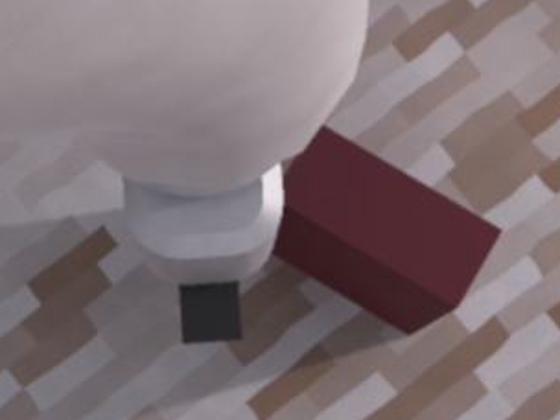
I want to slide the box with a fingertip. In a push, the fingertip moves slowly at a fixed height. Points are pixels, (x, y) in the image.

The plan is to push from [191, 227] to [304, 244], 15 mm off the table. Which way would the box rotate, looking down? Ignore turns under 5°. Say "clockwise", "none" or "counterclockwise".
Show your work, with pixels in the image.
In the image, it goes mostly right.
The center of mass is at [367, 239]. Projected to the push's height, it's at [357, 253].
The push's line passes through the center of mass.
Pushing right, through the center of mass, slides it with almost no turn.
Answer: none
